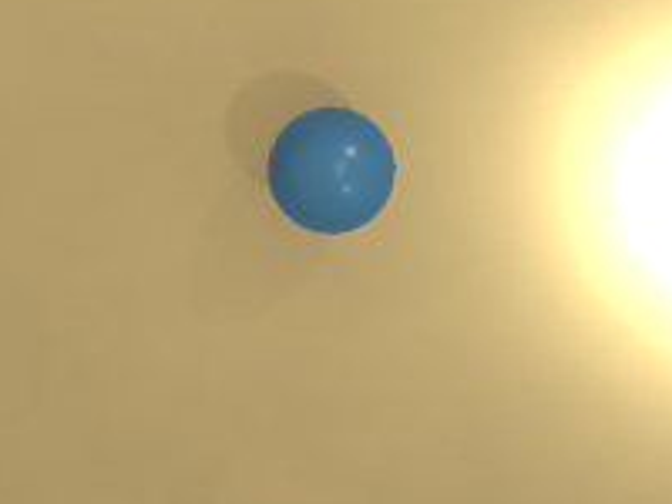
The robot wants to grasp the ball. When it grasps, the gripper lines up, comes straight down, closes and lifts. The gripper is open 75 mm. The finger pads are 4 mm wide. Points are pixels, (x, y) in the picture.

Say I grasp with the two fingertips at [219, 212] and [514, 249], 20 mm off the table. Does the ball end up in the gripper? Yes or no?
No
